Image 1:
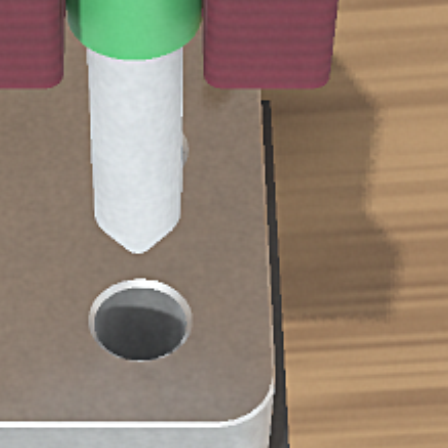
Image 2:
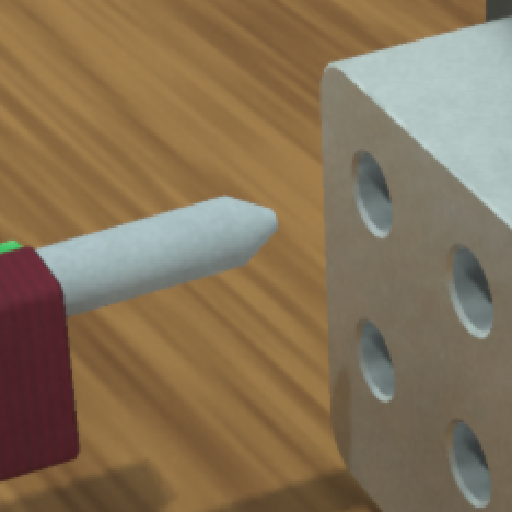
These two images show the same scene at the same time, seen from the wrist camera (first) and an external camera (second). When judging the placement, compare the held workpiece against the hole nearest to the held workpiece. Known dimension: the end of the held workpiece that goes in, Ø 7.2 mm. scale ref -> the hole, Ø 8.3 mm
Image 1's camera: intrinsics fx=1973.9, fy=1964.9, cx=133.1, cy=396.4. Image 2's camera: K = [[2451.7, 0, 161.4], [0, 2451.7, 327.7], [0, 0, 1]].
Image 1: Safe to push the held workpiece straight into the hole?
Yes. It's lined up and straight, so slide it straight in.
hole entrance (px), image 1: (140, 319)
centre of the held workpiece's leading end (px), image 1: (137, 243)
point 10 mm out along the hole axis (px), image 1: (140, 248)
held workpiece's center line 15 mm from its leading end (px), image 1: (136, 119)
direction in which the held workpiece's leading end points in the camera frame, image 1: [0.01, 0.58, 0.81]
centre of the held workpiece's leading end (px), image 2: (272, 219)
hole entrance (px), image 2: (371, 193)
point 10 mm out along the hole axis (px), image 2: (281, 218)
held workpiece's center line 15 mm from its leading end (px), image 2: (134, 259)
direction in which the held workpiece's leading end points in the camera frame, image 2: [0.92, -0.27, 0.30]
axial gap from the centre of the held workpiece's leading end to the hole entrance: 11.1 mm
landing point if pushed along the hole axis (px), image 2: (372, 192)
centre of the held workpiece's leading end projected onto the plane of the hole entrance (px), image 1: (137, 322)
